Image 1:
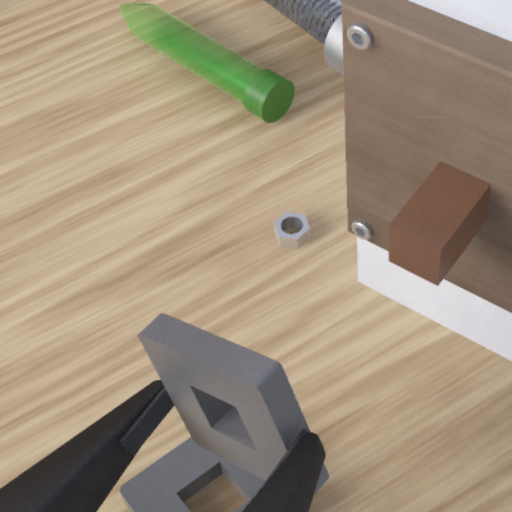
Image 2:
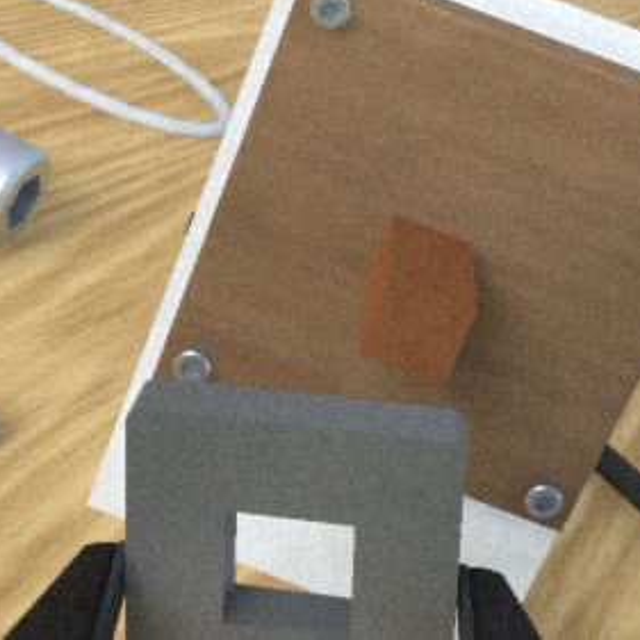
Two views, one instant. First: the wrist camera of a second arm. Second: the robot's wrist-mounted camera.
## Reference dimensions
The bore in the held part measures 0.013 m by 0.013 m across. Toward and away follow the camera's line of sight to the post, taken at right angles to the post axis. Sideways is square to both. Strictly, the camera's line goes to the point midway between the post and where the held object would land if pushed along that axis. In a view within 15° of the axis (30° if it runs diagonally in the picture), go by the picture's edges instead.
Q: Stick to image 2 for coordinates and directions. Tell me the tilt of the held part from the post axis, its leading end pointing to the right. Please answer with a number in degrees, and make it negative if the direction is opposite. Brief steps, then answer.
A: Leading end at (296, 537)
10 mm back along its center line: (282, 598)
If it were straight, that would be at (287, 603)
The difference has a component of 5.5 px to the left
At about 10.18 px/mm, that's 5.5 / 10.18 = 0.5 mm
Its back end leans asin(0.5 / 10) = 3° that way, so its leading end points to the right
So: 3
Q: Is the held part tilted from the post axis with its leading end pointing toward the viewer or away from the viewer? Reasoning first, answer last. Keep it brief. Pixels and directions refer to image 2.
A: Leading end at (296, 537)
10 mm back along its center line: (282, 598)
If it were straight, that would be at (287, 603)
The difference has a component of 4.0 px toward the viewer
At about 8.54 px/mm, that's 4.0 / 8.54 = 0.5 mm
Its back end leans asin(0.5 / 10) = 3° that way, so its leading end points away from the viewer
So: away
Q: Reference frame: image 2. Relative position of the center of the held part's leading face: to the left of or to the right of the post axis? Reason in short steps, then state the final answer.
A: Leading end at (296, 537), post at (417, 332)
Gap along the axis ≈ 44.4 mm
Pushed straight on, it lands at (325, 329)
Its miss has a component of 91.5 px to the left
Scale that way ≈ 7.26 px/mm
Offset = 91.5 / 7.26 = 12.6 mm
So: left
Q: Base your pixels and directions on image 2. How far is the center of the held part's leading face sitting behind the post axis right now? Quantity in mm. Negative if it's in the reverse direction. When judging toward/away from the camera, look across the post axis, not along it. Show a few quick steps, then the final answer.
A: Image 2: leading end at (296, 537), post at (417, 332)
Image 1: leading end at (245, 394), post at (413, 255)
Let g be the gap along the axis, d the offset away from image 2's camera, and s the offset to the right in image 2
s ≈ -12.6 mm
In image 2 it looks 21.4 mm out along the axis: 0.48 g + 0.87 d + 0.06 s = 21.4
In image 1 it looks 42.0 mm out along the axis: 0.84 g + 0.42 d - 0.33 s = 42.0
Solving: g = 44.6 mm, d = 0.8 mm
So: 0.8
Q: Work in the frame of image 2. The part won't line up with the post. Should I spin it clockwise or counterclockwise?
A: Spin it 19° clockwise.
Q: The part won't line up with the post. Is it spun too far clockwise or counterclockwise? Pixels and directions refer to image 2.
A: It's spun 19° too far counterclockwise.
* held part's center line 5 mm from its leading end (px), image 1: (228, 412)
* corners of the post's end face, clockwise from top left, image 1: (388, 224), (440, 250), (438, 286), (388, 261)
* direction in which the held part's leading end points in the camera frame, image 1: [0.60, -0.60, 0.53]
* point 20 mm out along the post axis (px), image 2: (417, 413)
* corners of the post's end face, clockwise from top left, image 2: (391, 278), (477, 310), (442, 386), (358, 354)
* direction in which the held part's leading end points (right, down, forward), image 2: [0.16, -0.22, 0.96]
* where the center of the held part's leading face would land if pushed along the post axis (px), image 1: (366, 245)
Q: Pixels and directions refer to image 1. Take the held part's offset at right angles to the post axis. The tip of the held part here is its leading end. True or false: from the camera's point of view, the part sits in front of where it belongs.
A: False
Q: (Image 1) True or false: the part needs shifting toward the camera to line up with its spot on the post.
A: True
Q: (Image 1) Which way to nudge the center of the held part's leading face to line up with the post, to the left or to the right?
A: right
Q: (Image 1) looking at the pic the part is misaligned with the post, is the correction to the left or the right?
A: to the right
